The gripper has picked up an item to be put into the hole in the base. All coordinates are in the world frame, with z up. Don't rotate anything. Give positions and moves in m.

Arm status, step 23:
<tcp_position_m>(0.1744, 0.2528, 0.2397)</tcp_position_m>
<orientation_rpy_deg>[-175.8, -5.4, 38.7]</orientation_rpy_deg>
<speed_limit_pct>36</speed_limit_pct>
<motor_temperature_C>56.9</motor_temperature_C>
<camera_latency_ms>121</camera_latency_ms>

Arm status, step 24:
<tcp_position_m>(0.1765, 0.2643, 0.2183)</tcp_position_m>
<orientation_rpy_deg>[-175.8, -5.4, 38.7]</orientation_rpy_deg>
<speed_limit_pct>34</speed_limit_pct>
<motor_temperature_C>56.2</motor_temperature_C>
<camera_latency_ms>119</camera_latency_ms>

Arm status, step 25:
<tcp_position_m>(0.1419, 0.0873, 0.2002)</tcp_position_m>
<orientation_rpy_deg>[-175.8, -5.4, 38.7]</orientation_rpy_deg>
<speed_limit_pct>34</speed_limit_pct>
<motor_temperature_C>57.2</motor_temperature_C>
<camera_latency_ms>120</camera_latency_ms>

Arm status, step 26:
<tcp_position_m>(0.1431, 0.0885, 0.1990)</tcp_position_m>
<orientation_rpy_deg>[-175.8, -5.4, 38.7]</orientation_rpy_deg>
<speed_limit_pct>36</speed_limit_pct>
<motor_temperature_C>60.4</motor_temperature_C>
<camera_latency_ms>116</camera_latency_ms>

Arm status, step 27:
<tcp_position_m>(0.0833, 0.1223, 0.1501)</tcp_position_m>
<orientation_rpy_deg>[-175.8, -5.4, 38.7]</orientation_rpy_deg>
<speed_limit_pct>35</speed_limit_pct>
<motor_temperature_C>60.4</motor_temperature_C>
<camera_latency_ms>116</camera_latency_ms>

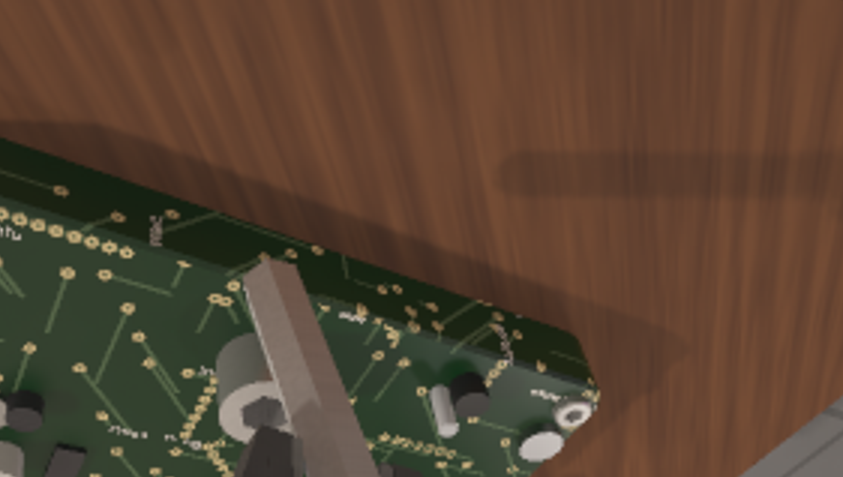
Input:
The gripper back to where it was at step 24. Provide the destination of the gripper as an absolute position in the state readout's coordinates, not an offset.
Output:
(0.1765, 0.2643, 0.2183)
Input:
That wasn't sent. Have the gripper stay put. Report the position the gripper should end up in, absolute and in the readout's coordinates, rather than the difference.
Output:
(0.0833, 0.1223, 0.1501)
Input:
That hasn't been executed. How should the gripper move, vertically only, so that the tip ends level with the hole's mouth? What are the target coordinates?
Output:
(0.0833, 0.1223, 0.1495)
